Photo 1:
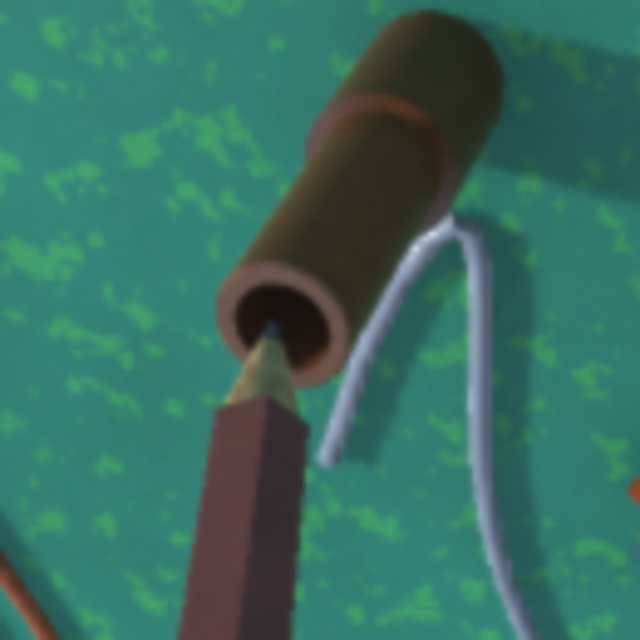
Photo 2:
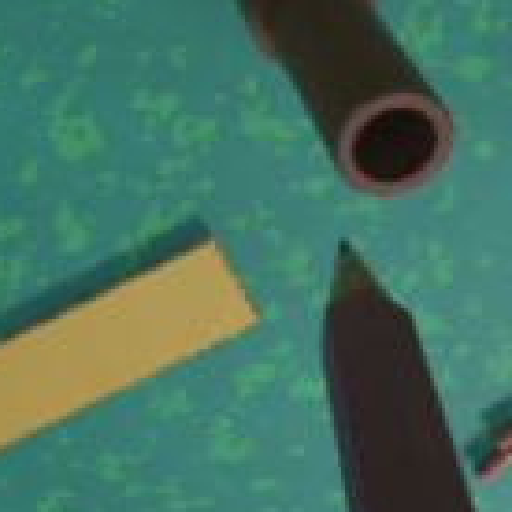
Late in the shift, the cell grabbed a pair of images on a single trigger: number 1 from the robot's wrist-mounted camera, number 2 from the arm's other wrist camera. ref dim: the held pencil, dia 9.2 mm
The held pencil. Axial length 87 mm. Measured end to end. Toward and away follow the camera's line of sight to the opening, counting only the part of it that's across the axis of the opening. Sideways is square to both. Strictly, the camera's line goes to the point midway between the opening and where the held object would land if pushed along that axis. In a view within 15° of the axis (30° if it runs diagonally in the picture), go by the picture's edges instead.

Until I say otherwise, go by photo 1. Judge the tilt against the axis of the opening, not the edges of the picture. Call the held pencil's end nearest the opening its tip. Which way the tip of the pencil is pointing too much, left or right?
It points too much to the left.

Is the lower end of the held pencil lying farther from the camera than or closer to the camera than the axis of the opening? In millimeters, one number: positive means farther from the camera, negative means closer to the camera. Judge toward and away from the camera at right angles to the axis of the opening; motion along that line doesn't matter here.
-10.9

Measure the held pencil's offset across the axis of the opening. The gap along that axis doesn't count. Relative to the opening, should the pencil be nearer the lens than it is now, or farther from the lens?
Farther

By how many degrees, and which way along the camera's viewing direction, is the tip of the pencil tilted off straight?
9.8° away from the camera

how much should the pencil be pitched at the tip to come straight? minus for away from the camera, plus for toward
+9.8°

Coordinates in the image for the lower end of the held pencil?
(272, 326)

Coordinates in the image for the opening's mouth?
(282, 328)

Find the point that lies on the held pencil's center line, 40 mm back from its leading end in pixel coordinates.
(238, 601)

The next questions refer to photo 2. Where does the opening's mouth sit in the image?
(395, 145)

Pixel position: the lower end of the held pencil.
(343, 242)

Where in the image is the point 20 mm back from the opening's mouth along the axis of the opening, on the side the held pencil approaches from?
(458, 247)

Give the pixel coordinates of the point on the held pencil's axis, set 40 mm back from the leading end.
(401, 475)

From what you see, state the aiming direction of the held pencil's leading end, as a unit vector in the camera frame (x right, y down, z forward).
[0.04, -0.22, 0.97]

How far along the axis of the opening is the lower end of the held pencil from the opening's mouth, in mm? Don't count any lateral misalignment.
14.6 mm

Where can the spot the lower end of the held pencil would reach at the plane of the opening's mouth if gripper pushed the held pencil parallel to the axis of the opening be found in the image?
(307, 168)

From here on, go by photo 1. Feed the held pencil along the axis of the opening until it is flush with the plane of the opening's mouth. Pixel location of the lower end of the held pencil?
(321, 249)
